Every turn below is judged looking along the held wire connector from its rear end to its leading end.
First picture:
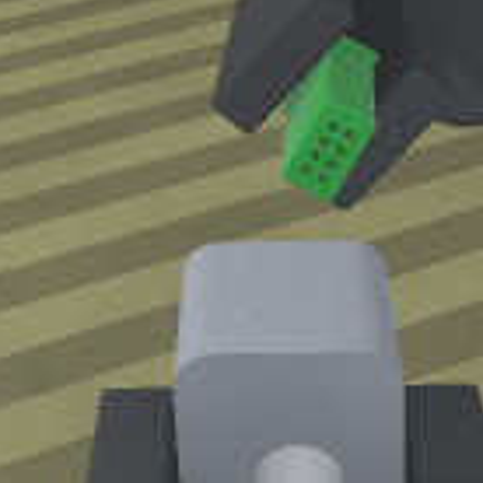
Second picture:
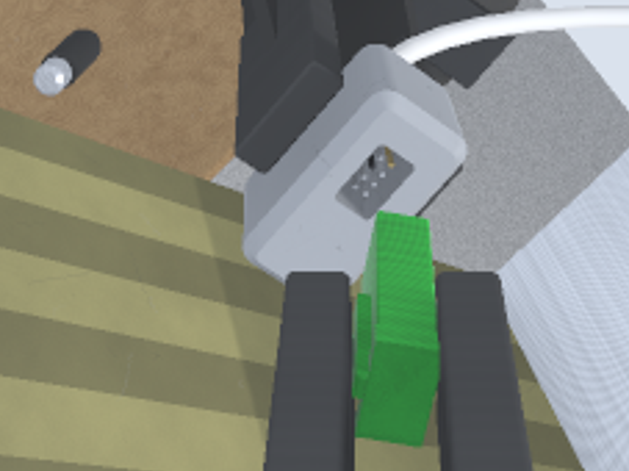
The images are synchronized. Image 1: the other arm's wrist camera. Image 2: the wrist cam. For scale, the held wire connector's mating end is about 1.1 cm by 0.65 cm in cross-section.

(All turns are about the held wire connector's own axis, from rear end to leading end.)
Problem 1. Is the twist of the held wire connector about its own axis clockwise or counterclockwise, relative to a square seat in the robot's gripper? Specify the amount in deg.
12 degrees clockwise
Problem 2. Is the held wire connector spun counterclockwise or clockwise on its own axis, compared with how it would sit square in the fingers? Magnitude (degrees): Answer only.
12 degrees clockwise
